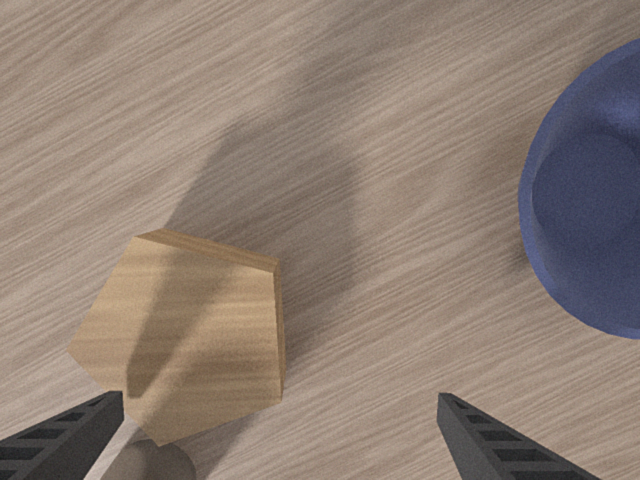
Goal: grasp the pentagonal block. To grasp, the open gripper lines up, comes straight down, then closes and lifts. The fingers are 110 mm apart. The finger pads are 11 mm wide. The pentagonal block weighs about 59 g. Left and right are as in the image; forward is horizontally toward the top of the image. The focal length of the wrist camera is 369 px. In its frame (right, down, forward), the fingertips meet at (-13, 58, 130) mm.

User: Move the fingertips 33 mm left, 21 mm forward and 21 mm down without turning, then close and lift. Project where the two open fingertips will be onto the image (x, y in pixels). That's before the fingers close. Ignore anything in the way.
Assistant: (63, 325) and (340, 328)

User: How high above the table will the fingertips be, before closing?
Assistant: 7 mm

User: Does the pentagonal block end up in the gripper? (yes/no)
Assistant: yes
